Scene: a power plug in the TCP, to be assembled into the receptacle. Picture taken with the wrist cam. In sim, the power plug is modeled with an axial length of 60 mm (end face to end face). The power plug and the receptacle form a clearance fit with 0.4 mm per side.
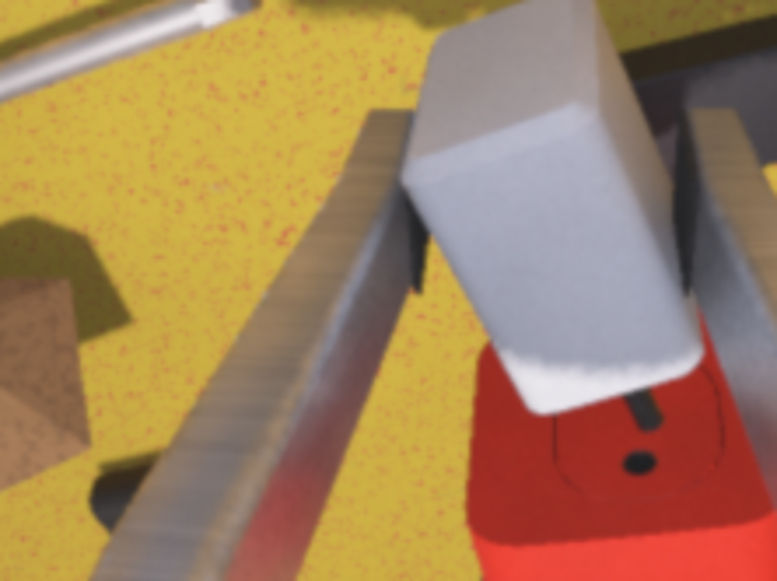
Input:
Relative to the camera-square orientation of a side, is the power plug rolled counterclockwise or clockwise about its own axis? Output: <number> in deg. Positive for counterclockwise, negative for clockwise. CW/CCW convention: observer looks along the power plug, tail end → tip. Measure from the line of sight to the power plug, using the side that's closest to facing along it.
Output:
-14
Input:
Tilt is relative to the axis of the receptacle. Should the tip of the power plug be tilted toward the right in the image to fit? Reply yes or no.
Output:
no
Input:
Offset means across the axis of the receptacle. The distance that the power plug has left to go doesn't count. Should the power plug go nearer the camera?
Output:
No
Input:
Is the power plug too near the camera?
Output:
Yes
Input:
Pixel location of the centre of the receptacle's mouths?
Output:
(637, 422)
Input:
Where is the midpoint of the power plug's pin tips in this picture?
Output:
(648, 382)
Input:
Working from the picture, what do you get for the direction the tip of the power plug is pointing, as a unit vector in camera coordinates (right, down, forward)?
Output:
[0.40, 0.80, 0.44]
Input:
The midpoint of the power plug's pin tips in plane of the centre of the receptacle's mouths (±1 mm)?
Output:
no
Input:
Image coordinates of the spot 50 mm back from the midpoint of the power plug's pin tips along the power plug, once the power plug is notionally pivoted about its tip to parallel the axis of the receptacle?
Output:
(614, 113)
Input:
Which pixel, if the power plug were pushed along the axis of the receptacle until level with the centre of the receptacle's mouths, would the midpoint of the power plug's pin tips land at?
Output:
(655, 445)
